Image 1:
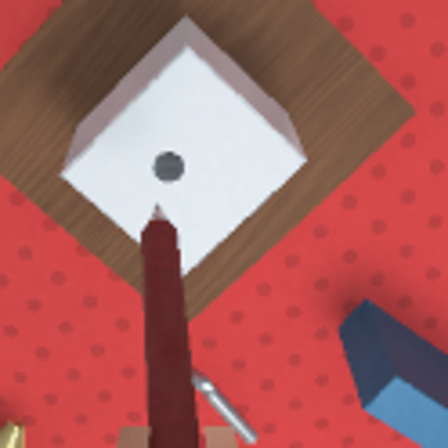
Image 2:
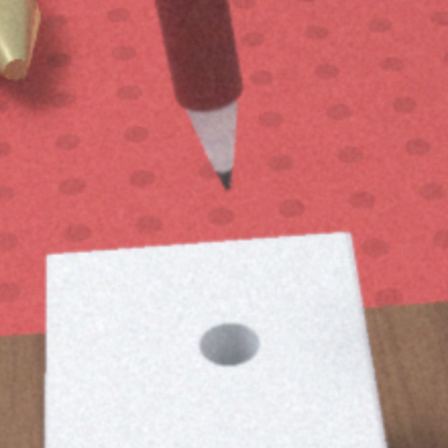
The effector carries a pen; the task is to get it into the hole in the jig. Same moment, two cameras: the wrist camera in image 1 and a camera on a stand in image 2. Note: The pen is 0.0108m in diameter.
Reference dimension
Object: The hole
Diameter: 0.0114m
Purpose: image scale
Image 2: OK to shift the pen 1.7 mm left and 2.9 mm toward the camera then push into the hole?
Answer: Not yet. Swing the pen's back end 6° right, pivoting on its leading end. Then make that move, and slide it straight in.
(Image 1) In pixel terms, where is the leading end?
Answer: (157, 205)
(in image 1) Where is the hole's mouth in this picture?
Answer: (168, 167)
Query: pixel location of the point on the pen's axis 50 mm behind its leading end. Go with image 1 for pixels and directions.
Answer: (163, 292)
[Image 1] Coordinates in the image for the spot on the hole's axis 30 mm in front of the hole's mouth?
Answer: (167, 199)
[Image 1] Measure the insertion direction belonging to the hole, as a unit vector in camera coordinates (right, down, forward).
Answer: [0.00, -0.33, 0.95]
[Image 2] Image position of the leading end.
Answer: (227, 188)
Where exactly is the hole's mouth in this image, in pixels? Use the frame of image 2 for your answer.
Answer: (229, 344)
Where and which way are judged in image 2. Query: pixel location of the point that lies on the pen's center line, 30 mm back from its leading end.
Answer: (197, 28)
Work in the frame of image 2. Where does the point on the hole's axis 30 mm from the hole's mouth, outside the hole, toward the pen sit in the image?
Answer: (219, 215)
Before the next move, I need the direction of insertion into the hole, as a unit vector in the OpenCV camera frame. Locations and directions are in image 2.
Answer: [0.01, 0.58, 0.81]
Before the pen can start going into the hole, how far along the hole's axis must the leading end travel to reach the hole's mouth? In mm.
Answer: 33.2 mm
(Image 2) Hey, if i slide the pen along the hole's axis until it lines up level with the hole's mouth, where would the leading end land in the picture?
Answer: (237, 332)
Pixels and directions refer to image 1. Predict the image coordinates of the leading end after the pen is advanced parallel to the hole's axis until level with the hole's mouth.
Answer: (159, 169)
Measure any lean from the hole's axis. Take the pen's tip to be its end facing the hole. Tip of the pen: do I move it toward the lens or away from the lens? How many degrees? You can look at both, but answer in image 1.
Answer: Away from the lens, 5°
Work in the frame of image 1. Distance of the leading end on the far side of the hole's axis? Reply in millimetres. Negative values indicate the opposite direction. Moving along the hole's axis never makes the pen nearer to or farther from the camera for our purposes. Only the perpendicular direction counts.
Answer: 1.0
